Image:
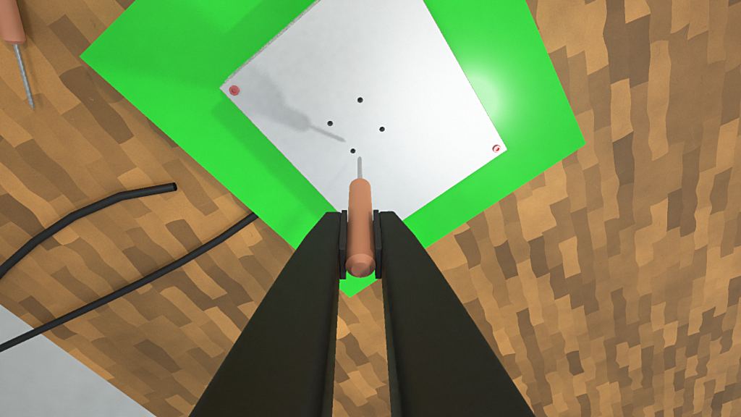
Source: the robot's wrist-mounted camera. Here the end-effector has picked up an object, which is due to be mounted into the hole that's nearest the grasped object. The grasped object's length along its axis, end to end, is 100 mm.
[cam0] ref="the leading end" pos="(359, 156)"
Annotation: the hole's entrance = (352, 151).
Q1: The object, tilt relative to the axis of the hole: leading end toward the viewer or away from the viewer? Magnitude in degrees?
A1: 3° away
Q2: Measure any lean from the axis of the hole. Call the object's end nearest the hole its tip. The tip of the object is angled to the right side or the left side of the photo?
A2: It is angled to the right side.
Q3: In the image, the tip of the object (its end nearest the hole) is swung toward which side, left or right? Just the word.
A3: right
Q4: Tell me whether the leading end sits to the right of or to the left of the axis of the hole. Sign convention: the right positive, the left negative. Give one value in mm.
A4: 3.0
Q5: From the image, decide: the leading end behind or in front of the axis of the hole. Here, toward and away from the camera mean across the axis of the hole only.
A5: In front
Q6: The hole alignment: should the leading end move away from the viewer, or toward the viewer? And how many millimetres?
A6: 1.7 mm away
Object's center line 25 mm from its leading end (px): (359, 175)
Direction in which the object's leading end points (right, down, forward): [-0.03, -0.49, 0.87]
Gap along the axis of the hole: 13.7 mm
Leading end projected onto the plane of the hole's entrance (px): (357, 147)
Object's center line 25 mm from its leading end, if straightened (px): (365, 175)
